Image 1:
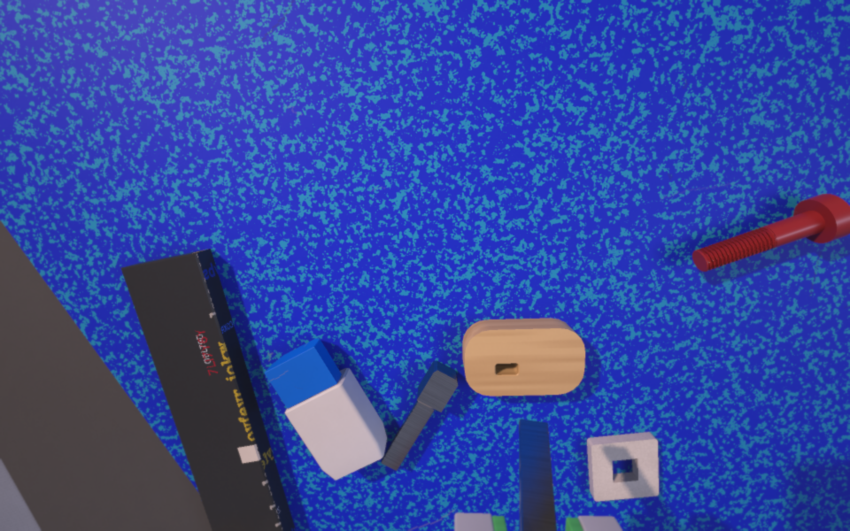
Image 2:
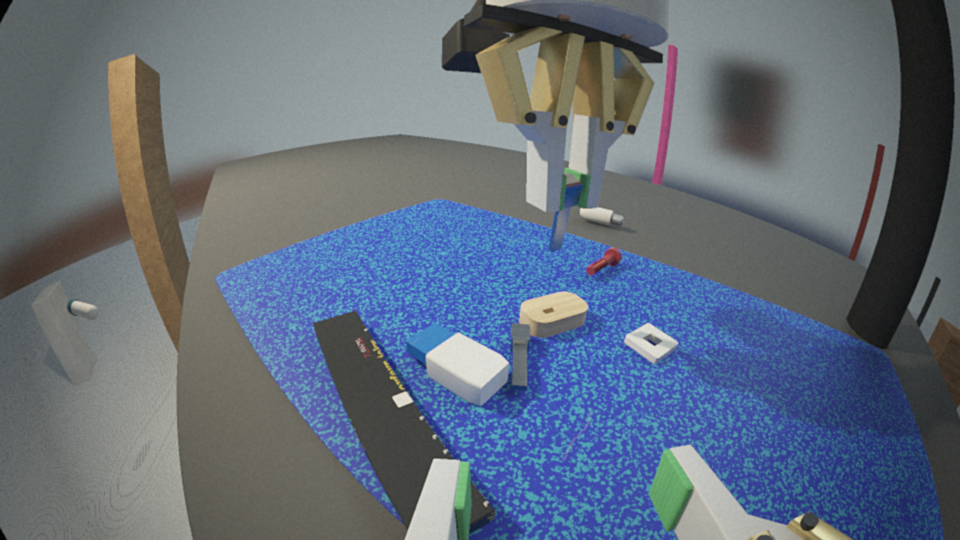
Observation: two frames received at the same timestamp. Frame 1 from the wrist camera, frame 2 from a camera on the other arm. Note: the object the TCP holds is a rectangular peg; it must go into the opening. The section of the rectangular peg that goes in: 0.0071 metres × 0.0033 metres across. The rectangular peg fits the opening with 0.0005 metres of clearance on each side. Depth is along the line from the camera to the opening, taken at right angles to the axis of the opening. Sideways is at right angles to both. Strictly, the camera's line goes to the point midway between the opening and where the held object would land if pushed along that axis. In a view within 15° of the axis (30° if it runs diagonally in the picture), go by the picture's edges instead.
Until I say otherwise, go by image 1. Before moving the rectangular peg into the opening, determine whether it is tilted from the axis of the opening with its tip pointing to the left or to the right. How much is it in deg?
16° right
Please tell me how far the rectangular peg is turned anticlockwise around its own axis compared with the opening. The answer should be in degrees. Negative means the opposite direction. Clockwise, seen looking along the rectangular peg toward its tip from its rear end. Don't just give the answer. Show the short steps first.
Across its tip, its midline runs from (518, 423) to (547, 427)
Matched to the opening, that would run from (518, 423) to (547, 426)
So it's rolled about 2° clockwise
Answer: -2
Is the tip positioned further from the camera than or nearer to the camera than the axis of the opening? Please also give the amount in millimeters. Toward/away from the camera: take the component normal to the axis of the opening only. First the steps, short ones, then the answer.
Image 1: tip at (533, 425), opening at (507, 369)
Image 2: tip at (555, 248), opening at (549, 310)
Let g be the gap along the axis, d the offset away from image 1's camera, and s the offset to the right in image 1
s ≈ 1.0 mm
In image 1 it looks 14.9 mm out along the axis: 0.46 g + 0.89 d - 0.01 s = 14.9
In image 2 it looks 33.4 mm out along the axis: 0.84 g - 0.27 d + 0.47 s = 33.4
Solving: g = 38.2 mm, d = -3.0 mm
Answer: 3.0 mm nearer
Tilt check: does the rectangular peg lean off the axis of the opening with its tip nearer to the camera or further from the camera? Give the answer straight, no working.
nearer
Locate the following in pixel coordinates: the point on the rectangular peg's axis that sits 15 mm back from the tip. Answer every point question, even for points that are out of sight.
(535, 479)
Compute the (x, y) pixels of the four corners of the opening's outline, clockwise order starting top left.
(495, 364), (518, 363), (518, 375), (495, 375)
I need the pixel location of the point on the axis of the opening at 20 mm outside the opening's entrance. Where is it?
(518, 399)
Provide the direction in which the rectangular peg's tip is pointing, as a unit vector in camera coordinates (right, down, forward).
[0.19, -0.48, 0.85]
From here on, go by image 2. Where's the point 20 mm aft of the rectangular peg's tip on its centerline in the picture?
(560, 220)
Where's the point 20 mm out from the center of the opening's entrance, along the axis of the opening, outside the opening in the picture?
(554, 280)
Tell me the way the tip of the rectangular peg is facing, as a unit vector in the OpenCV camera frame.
[-0.01, 0.66, 0.75]
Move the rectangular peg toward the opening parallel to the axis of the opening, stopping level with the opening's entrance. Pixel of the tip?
(546, 307)
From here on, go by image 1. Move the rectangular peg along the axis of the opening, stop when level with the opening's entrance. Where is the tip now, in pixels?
(506, 361)
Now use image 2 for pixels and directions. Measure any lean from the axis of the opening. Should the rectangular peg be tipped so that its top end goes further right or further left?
left
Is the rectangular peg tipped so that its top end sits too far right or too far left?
right
